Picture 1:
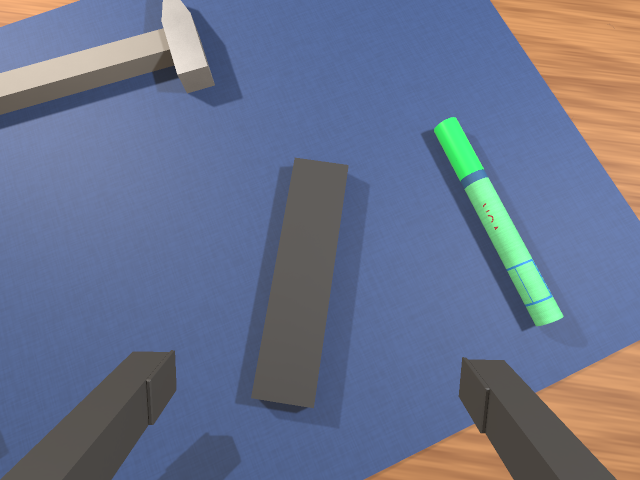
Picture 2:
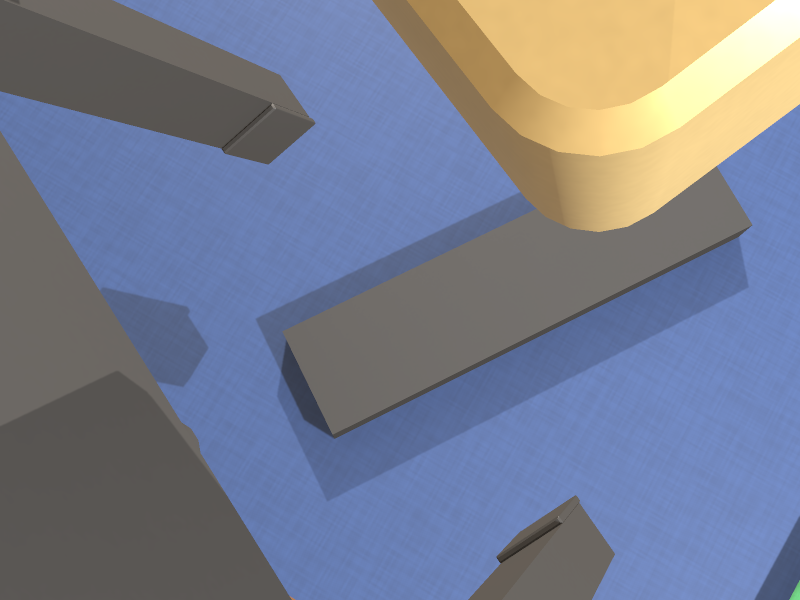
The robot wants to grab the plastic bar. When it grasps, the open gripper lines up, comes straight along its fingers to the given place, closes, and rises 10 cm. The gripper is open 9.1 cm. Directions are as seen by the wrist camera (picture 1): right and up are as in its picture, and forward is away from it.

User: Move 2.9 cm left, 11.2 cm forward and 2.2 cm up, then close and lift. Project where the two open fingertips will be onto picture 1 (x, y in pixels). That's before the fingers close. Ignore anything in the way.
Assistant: (194, 273) and (346, 276)

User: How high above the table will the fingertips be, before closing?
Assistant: 1.3 cm

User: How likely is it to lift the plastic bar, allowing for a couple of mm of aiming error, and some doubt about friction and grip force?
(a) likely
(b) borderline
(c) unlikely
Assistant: b

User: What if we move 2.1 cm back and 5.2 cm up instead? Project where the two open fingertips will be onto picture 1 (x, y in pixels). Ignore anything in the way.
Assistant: (148, 201) and (487, 209)

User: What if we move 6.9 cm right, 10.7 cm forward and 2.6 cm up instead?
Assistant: (358, 266) and (514, 269)

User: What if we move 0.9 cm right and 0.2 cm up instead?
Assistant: (204, 362) and (488, 369)
